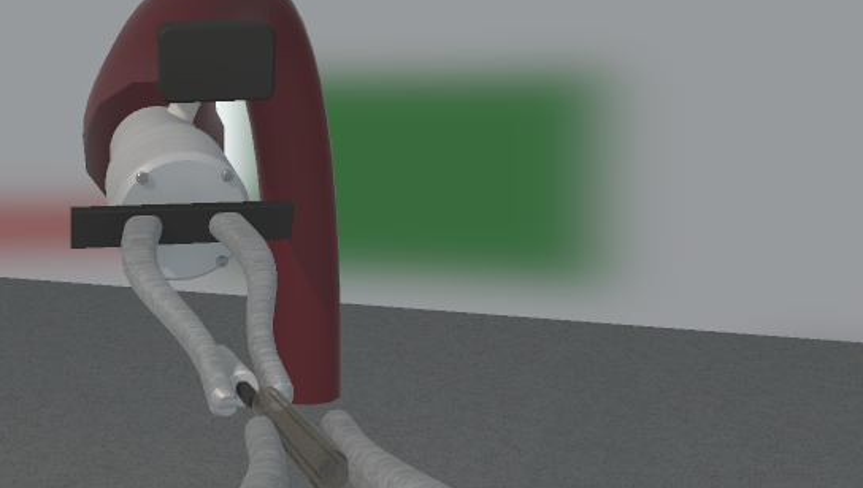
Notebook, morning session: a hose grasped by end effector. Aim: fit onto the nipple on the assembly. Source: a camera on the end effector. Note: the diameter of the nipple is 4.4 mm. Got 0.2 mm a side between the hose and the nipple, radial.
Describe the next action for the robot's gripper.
Swing the hose's tail end 3° left and 3° up in the image, pivoting on its leading end. Move the hose 3.0 mm left. Then guide it straight on.
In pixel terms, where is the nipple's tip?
(253, 401)
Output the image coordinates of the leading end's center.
(267, 402)
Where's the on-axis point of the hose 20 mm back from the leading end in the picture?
(290, 428)
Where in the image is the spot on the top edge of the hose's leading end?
(267, 386)
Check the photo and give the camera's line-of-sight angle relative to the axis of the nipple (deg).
17
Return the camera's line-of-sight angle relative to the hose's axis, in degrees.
22
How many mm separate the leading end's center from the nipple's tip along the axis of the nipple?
2.3 mm
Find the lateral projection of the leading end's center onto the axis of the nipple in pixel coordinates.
(255, 404)
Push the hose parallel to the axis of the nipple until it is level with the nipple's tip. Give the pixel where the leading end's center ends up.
(265, 400)
